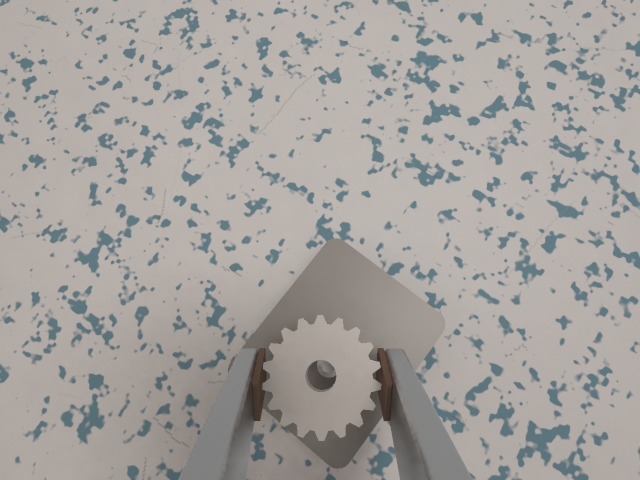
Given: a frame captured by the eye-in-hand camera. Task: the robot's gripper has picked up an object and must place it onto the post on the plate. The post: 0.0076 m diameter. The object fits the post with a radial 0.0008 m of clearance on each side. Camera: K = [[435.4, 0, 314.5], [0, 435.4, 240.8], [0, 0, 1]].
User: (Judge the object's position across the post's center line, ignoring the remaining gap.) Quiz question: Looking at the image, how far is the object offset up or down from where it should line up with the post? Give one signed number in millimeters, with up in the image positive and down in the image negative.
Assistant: -2.6 mm
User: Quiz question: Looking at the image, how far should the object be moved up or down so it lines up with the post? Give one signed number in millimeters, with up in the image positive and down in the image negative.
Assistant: +2.6 mm
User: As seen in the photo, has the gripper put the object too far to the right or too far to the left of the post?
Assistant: It has put it too far to the left.
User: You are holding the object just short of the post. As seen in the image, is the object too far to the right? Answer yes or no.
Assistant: No
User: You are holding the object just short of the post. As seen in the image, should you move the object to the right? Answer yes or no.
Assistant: Yes
